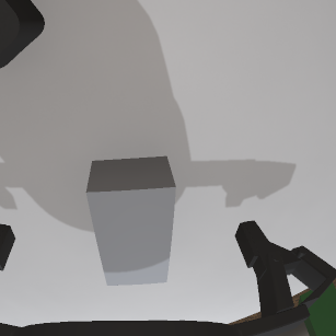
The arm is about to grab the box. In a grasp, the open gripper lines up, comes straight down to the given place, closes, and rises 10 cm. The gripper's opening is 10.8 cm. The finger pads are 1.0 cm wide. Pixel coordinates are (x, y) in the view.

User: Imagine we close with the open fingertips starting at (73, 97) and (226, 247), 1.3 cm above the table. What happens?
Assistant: It slips out as the fingers close.
